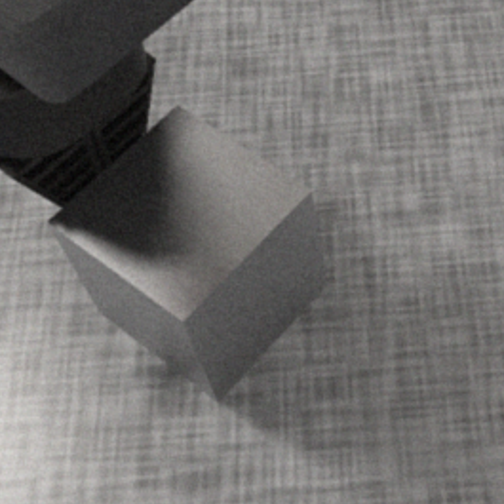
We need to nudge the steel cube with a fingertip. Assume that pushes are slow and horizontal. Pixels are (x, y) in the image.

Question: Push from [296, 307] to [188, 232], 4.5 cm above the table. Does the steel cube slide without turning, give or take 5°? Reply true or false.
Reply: true
